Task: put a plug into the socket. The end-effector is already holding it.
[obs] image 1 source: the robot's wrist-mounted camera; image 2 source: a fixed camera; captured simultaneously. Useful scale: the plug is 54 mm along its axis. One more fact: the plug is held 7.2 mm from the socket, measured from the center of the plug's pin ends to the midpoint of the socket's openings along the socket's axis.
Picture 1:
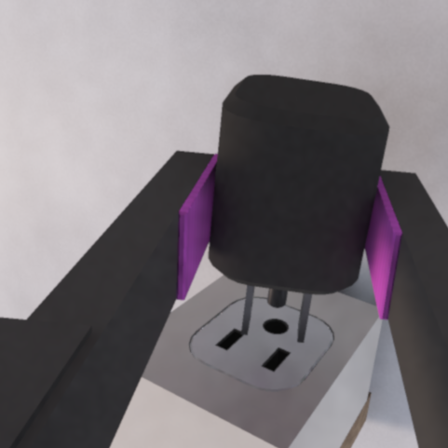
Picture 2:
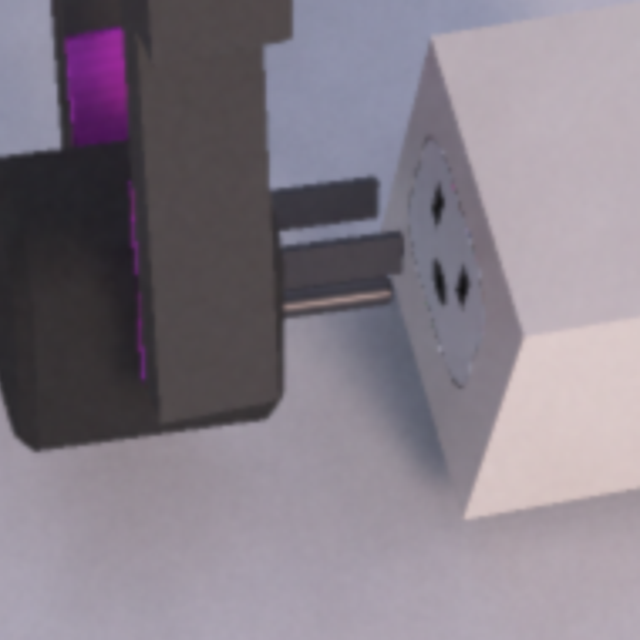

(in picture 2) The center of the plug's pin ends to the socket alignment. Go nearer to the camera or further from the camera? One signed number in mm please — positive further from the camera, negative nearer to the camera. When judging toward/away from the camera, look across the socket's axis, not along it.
-0.6

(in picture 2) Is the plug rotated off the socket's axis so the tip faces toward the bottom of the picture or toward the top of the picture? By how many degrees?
2 degrees down

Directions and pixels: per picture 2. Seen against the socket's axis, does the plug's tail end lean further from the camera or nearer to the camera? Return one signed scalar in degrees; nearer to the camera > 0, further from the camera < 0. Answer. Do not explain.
-1

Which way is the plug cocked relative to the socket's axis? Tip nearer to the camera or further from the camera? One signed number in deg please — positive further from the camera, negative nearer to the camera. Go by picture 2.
-1

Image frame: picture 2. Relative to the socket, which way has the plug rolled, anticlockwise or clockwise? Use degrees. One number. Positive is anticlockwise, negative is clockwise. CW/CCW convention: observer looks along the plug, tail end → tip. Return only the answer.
26
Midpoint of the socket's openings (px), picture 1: [264, 338]
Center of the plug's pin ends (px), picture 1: [274, 317]
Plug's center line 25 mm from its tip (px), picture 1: [288, 223]
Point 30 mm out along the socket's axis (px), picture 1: [276, 227]
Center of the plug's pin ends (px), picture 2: [389, 253]
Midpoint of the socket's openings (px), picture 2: [445, 263]
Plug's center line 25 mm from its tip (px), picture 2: [210, 277]
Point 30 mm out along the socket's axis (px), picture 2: [232, 299]
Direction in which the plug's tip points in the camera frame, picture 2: [0.99, -0.12, 0.10]
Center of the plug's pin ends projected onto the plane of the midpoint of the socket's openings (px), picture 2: [440, 245]
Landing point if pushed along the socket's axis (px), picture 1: [271, 343]
